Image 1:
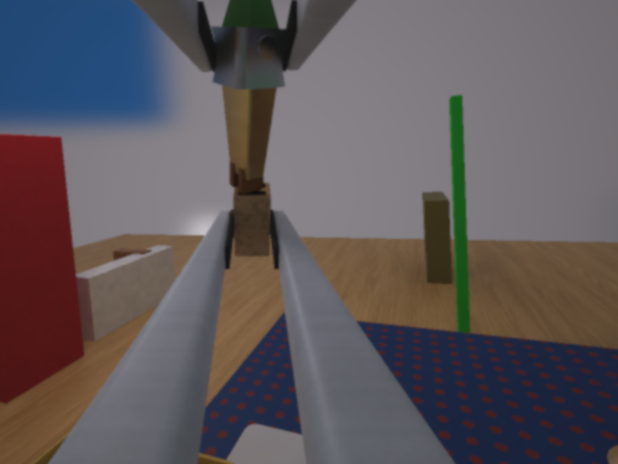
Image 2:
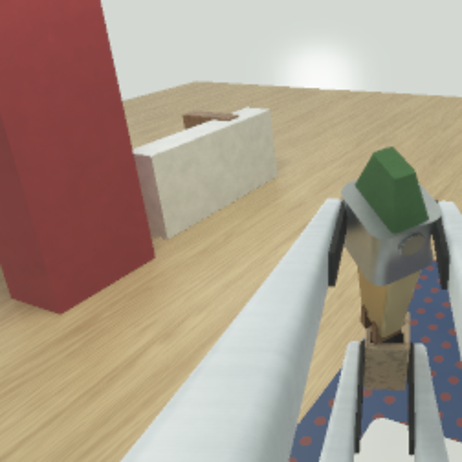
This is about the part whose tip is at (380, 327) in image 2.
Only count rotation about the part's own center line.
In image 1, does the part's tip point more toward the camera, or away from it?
Away
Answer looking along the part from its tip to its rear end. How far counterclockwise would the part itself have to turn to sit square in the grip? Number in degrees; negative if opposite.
31
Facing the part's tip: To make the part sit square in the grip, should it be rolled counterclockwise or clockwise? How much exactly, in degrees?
Counterclockwise, 31 degrees
